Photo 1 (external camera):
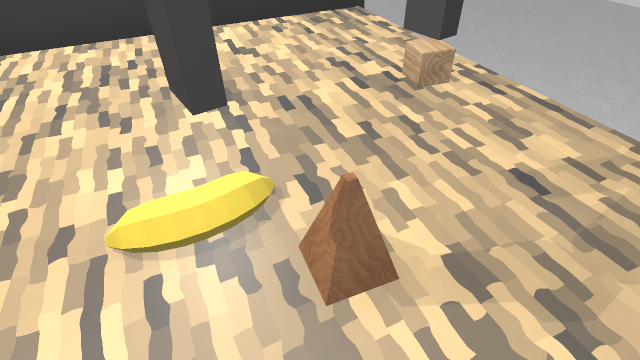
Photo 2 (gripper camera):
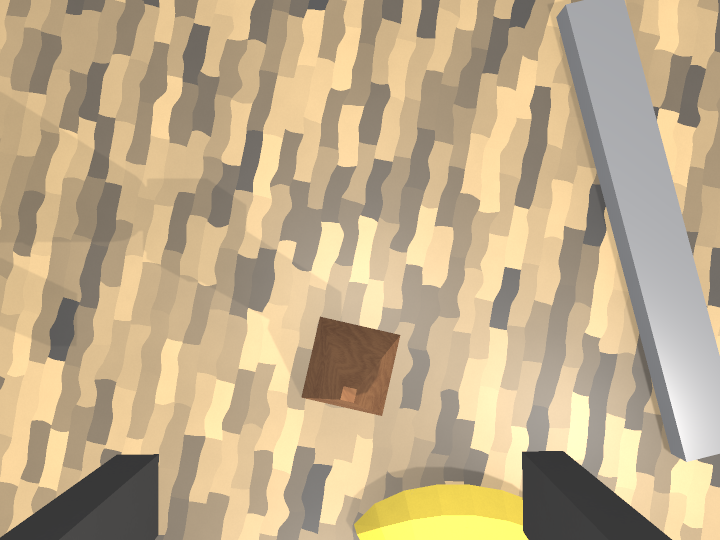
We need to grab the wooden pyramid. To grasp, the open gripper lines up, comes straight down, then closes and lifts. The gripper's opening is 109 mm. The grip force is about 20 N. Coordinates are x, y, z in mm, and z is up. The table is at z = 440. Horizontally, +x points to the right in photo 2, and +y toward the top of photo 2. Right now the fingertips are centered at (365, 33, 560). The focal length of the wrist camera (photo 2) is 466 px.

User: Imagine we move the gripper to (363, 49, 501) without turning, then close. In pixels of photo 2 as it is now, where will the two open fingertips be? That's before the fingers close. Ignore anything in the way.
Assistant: (215, 393) and (468, 391)

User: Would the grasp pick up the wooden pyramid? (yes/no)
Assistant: yes

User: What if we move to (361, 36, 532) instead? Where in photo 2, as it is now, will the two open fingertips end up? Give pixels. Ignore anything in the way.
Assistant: (182, 450) and (484, 448)

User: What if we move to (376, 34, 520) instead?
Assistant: (233, 443) and (514, 441)

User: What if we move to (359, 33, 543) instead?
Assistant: (164, 470) and (487, 468)

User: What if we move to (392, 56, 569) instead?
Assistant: (243, 423) and (627, 420)

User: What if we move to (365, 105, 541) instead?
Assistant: (185, 256) and (500, 254)

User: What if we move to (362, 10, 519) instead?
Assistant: (198, 505) and (479, 503)

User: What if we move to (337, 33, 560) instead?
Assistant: (65, 494) and (429, 491)
